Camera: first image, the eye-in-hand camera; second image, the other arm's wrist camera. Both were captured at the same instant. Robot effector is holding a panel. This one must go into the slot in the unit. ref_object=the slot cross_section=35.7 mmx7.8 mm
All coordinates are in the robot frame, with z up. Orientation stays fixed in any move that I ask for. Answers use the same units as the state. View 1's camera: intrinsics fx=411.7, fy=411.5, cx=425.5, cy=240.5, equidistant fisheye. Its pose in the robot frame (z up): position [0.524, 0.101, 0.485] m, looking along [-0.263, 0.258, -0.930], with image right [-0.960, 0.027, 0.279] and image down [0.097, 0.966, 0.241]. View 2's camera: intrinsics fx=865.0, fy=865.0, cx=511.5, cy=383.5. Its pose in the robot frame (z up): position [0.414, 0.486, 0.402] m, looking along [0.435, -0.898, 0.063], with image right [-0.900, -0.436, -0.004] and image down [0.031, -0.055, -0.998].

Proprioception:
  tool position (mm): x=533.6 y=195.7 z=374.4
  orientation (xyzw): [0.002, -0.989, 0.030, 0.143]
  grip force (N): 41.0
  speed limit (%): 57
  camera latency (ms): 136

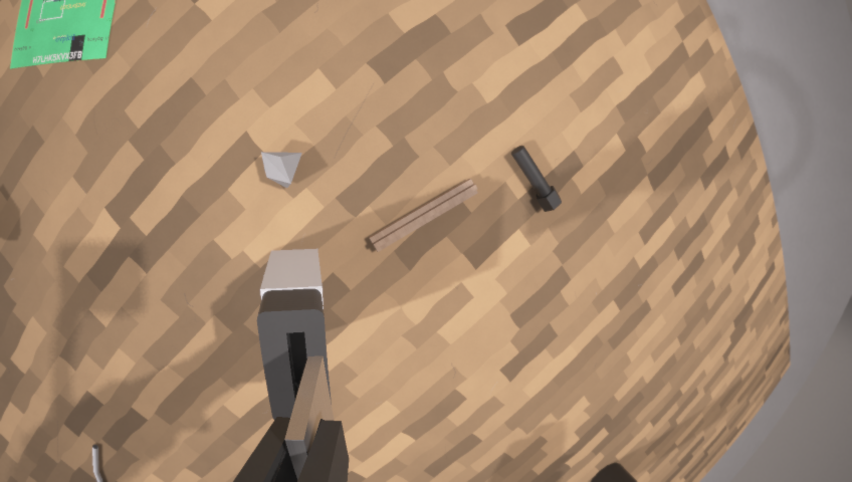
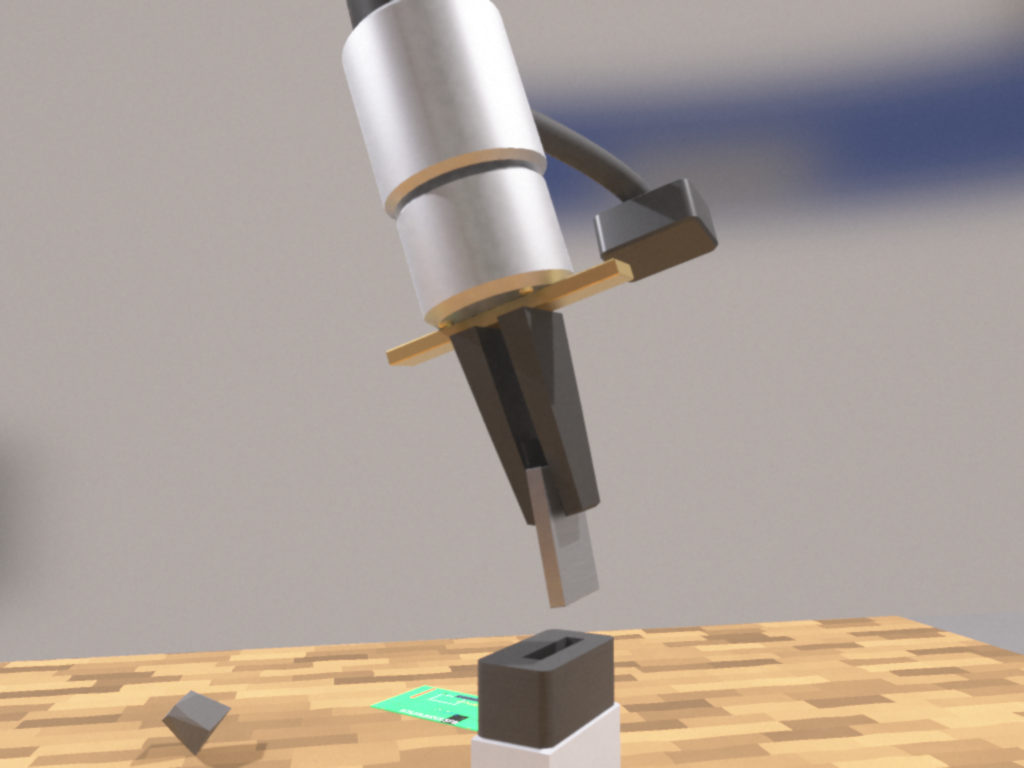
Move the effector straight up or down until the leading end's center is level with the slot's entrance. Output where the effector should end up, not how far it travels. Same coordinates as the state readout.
x=533.6 y=195.7 z=356.2
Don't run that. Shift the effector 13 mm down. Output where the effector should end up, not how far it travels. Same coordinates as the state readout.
x=533.6 y=195.7 z=361.4
